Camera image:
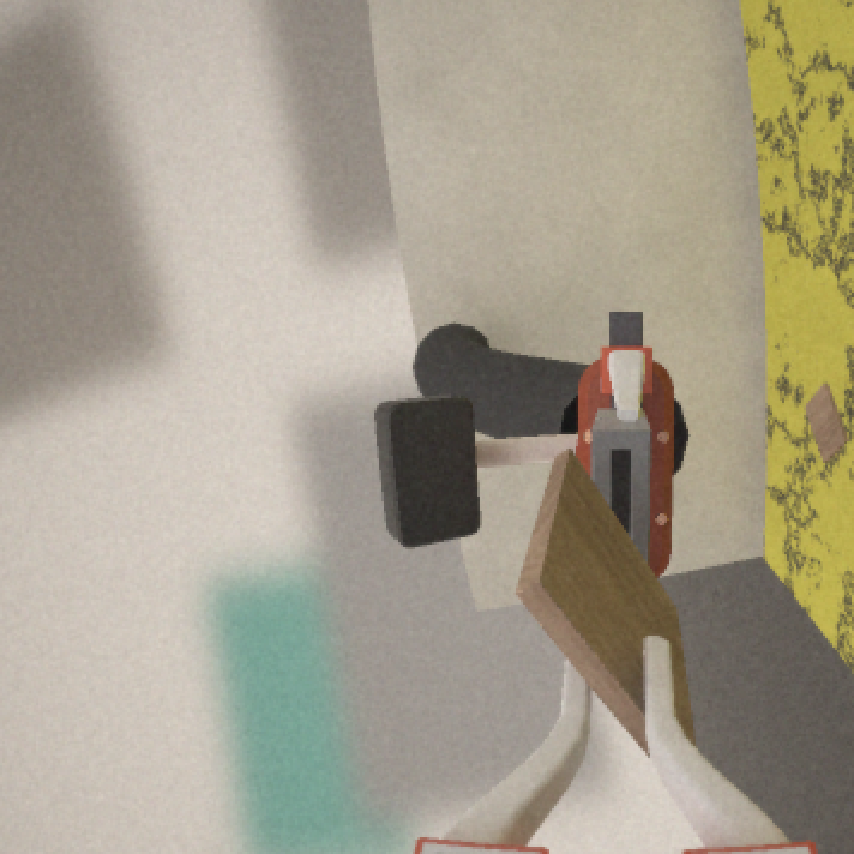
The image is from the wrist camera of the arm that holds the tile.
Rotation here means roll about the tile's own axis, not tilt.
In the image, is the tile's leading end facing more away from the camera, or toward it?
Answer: Away

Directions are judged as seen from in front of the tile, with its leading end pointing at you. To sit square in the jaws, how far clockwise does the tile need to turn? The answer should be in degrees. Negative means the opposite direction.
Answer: -31
